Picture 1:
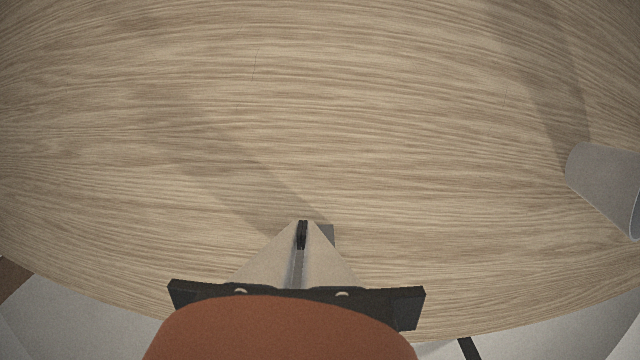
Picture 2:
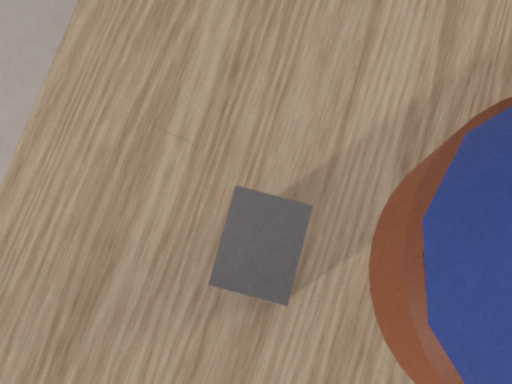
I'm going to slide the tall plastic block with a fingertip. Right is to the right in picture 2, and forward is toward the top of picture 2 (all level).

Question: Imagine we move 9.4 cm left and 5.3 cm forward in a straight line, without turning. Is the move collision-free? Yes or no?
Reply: No
